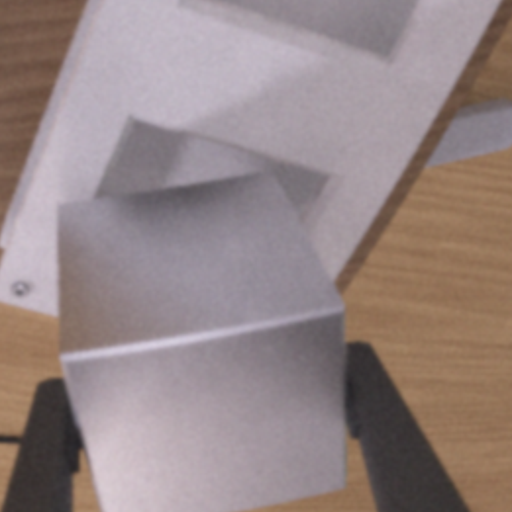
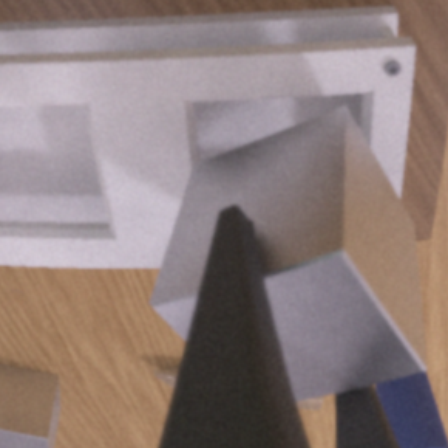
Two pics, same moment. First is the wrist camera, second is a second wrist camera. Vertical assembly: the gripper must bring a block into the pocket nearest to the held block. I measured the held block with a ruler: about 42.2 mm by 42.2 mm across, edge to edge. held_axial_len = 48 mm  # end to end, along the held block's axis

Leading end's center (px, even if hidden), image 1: x=177, y=275
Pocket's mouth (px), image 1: x=196, y=234
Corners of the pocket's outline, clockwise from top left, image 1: x=135, y=124, x=332, y=181, x=247, y=323, x=66, y=280
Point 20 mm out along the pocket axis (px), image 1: x=205, y=299
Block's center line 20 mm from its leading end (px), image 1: x=191, y=332
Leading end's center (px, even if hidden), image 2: x=306, y=194
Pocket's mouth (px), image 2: x=281, y=170
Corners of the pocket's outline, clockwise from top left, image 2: x=192, y=106, x=366, y=96, x=357, y=222, x=206, y=232
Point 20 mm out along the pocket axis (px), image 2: x=287, y=222
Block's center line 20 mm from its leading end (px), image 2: x=301, y=249
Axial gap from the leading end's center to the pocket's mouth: 0.8 cm
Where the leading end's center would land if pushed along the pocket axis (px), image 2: x=303, y=176
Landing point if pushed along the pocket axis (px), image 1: x=174, y=251
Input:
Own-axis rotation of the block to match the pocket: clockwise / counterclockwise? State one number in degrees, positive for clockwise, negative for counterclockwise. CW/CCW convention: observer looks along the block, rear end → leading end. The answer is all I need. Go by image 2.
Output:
+28
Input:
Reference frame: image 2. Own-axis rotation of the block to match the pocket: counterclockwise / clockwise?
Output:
Clockwise
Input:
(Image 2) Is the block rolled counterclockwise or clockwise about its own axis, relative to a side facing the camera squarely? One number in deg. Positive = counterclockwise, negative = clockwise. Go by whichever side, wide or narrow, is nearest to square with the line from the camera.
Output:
+31
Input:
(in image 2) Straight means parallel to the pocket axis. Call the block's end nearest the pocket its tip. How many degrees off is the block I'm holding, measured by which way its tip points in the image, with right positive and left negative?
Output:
10°
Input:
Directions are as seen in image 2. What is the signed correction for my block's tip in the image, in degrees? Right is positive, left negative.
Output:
-10°
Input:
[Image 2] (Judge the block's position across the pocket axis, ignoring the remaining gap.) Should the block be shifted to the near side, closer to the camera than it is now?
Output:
Yes
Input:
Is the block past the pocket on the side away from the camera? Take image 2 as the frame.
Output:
Yes
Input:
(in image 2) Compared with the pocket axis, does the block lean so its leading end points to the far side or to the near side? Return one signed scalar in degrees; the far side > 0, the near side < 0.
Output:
+1
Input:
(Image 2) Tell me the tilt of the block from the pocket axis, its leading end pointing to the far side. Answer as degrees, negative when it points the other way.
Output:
+1
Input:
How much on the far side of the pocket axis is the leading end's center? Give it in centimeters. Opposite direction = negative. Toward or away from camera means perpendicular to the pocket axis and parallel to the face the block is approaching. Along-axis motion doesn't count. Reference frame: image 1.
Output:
+0.4
